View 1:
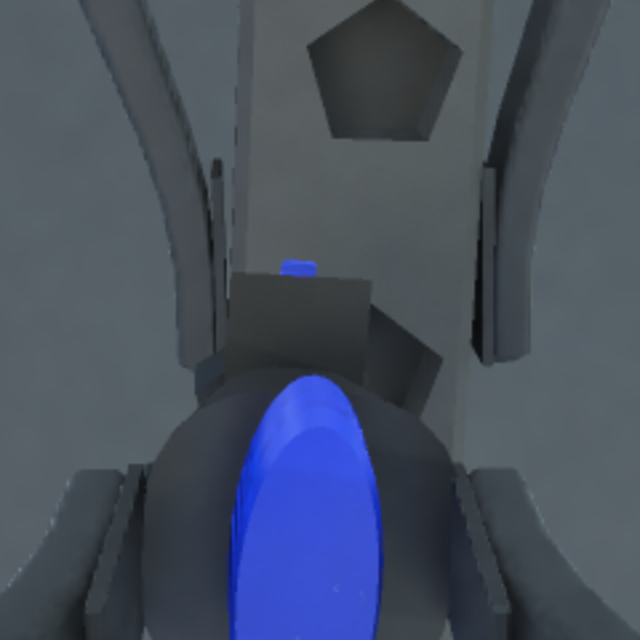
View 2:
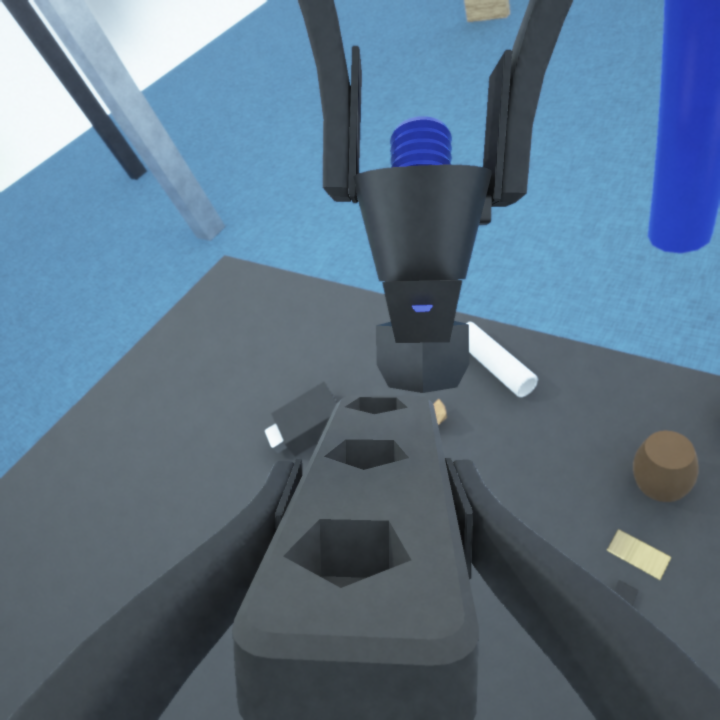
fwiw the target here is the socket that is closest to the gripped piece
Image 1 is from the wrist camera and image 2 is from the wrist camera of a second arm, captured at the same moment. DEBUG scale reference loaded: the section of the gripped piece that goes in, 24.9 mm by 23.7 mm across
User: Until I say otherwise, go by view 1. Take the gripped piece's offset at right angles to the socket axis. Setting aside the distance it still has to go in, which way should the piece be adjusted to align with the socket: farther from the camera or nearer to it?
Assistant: Farther
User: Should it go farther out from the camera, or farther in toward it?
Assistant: Farther out from the camera, 11 mm.
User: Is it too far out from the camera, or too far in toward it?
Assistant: Too far in toward the camera, 11 mm.
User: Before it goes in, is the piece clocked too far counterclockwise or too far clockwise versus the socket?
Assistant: clockwise
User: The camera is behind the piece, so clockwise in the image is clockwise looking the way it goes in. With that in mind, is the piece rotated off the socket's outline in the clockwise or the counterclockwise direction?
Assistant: It's rotated off in the clockwise direction.
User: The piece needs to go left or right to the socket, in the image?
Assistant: Right
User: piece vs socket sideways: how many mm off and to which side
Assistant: 14 mm, left
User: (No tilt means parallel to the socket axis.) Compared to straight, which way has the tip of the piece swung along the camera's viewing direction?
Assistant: Toward the camera
